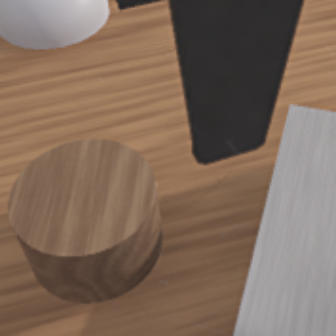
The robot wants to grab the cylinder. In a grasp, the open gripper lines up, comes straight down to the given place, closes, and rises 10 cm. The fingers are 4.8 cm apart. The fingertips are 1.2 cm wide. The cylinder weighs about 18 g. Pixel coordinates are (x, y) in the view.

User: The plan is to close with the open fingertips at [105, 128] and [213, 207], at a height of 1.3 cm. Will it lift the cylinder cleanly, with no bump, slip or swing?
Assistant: No.
